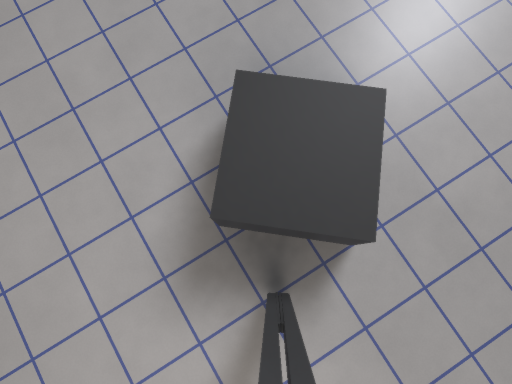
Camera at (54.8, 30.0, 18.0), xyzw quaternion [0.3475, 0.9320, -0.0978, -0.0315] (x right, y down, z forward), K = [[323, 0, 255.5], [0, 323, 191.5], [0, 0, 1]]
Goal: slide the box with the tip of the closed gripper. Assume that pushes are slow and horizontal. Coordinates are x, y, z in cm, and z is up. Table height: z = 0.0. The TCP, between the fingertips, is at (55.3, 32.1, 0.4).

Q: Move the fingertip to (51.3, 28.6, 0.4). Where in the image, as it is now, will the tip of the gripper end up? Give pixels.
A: (290, 197)

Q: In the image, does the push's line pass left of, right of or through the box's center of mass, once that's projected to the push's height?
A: Through it

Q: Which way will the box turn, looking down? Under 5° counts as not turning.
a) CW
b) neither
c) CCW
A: b
